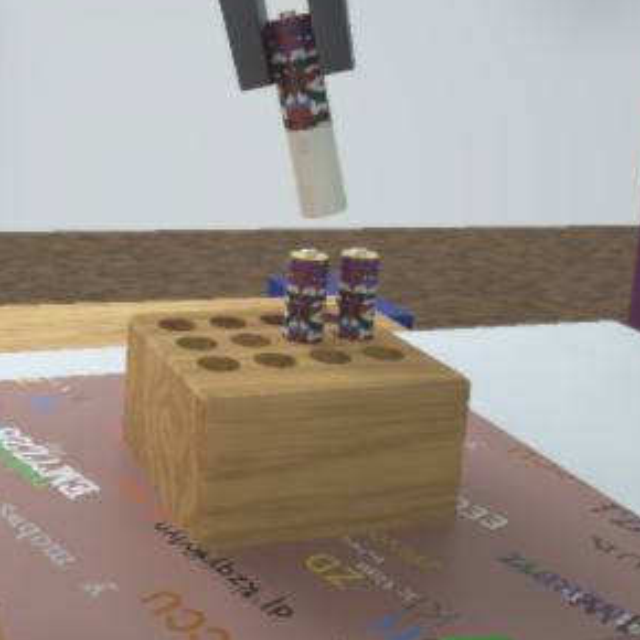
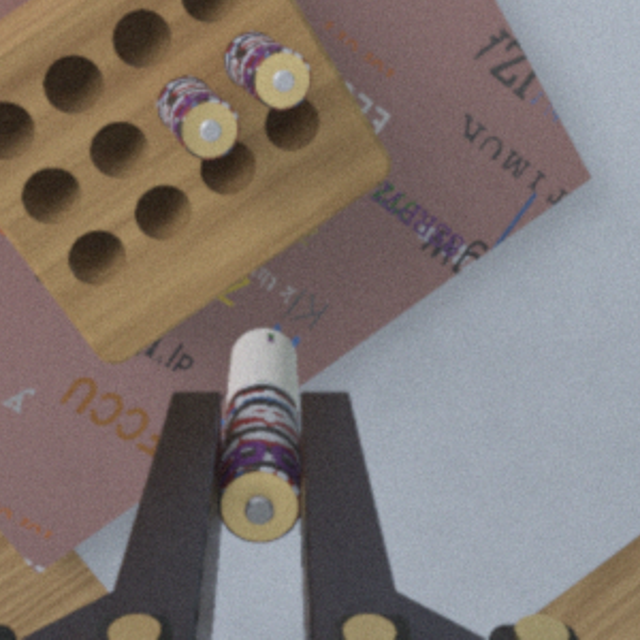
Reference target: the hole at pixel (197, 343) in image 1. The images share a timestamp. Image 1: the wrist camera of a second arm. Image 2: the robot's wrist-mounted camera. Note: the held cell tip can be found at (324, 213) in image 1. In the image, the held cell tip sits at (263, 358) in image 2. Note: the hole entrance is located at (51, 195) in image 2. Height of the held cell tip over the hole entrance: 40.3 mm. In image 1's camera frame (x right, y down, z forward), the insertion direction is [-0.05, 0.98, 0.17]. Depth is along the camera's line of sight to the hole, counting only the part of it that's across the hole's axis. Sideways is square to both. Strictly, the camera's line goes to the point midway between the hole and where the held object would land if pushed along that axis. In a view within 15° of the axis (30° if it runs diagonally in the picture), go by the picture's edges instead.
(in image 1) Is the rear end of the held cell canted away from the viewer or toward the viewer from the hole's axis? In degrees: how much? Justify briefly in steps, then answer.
If it were straight, the held cell would be seen about 79° from end-on
It's seen about 80° from end-on
Its rear end leans 80 - 79 = 1° away from the viewer, so its tip points toward the viewer
Answer: 1° away

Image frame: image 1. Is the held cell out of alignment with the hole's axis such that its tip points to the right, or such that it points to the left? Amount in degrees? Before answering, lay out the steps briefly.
Tip at (324, 213)
30 mm back along its center line: (300, 80)
If it were straight, that would be at (335, 78)
The difference has a component of 35.3 px to the left
At about 4.64 px/mm, that's 35.3 / 4.64 = 7.6 mm
Its rear end leans asin(7.6 / 30) = 15° that way, so its tip points to the right
Answer: 15° right

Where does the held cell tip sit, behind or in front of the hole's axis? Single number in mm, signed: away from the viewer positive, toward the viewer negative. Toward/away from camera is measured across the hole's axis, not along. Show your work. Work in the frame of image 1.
Image 1: tip at (324, 213), hole at (197, 343)
Image 2: tip at (263, 358), hole at (51, 195)
Let g be the gap along the axis, d the offset away from image 1's camera, and s the offset to the right in image 1
s ≈ 27.8 mm
In image 1 it looks 30.6 mm out along the axis: 0.95 g + 0.32 d - 0.02 s = 30.6
In image 2 it looks 33.9 mm out along the axis: 0.27 g - 0.96 d + 0.07 s = 33.9
Solving: g = 40.2 mm, d = -22.0 mm
Answer: -22.0
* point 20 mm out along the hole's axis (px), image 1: (201, 267)
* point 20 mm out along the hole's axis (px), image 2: (59, 227)
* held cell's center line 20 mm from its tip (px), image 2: (262, 416)
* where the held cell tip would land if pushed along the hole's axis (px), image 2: (213, 275)
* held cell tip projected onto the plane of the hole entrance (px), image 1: (310, 384)
